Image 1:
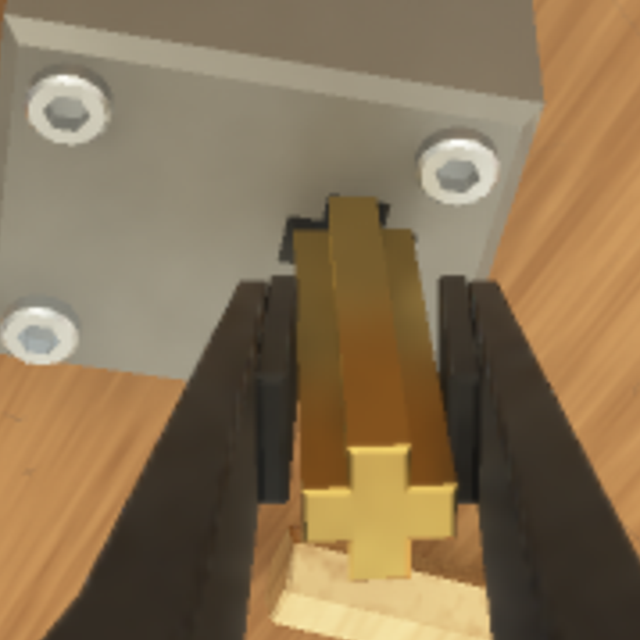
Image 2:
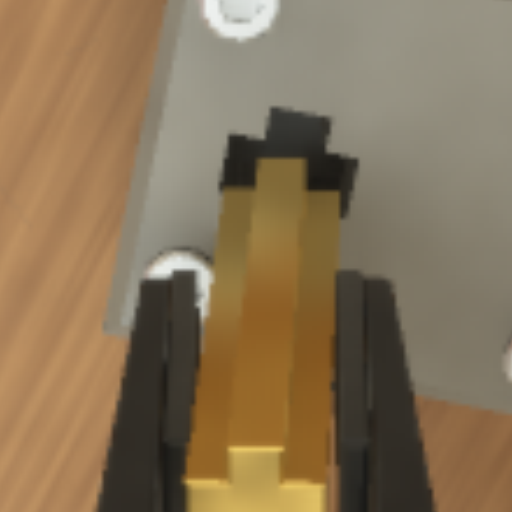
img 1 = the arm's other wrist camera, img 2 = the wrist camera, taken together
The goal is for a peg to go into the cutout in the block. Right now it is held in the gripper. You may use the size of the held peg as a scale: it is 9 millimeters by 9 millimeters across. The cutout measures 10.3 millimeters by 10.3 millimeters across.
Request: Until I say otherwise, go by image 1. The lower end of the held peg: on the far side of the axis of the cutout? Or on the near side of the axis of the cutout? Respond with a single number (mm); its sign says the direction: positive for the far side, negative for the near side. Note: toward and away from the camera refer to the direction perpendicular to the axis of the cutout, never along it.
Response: -2
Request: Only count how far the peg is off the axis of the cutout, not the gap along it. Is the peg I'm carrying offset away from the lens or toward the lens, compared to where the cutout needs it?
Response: It's offset toward the lens.
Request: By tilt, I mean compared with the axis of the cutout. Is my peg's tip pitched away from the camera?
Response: Yes.
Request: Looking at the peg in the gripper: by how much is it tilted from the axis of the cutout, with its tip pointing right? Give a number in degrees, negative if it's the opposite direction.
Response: -3
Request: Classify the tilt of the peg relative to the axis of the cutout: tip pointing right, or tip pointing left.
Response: left
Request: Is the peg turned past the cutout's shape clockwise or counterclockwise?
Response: counterclockwise
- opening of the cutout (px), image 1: [347, 248]
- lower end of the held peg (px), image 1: [352, 249]
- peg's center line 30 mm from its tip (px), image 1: [372, 444]
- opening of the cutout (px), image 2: [288, 175]
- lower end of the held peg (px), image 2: [282, 208]
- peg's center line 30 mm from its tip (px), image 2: [262, 431]
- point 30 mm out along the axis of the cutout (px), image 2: [291, 269]
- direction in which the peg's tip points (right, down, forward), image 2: [0.05, -0.49, 0.87]
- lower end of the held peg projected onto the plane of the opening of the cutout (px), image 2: [282, 201]
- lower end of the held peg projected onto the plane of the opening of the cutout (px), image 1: [353, 228]
